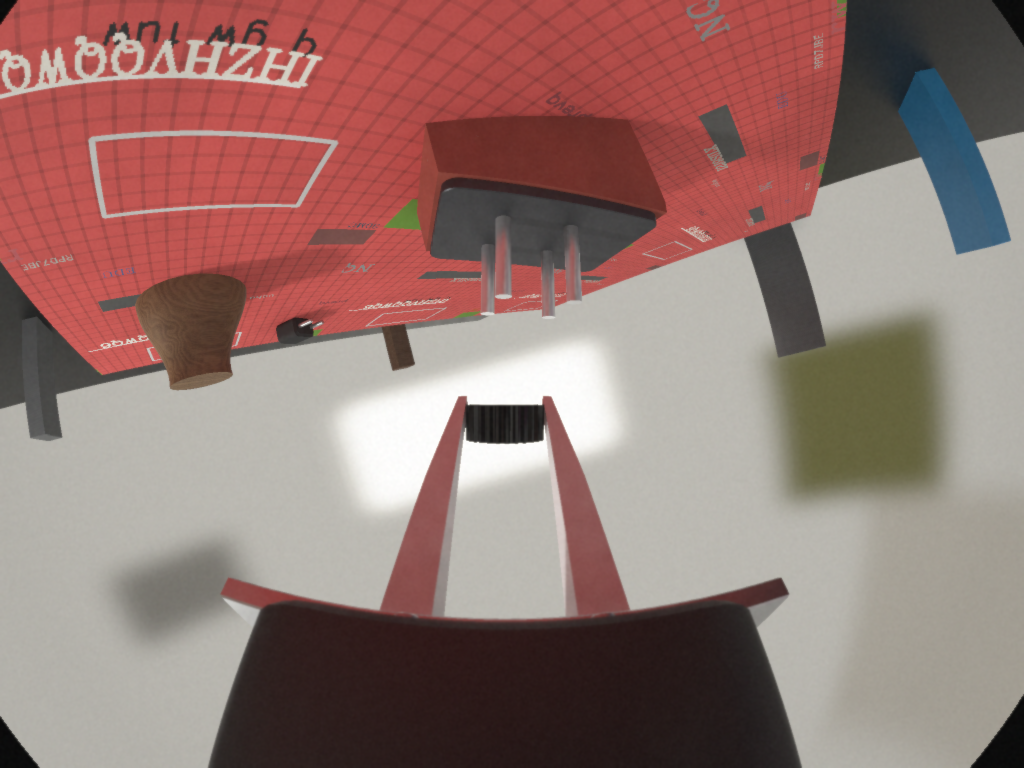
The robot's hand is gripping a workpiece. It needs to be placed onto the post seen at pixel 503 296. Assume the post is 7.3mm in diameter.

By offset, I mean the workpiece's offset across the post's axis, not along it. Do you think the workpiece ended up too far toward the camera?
Yes

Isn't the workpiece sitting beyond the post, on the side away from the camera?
No
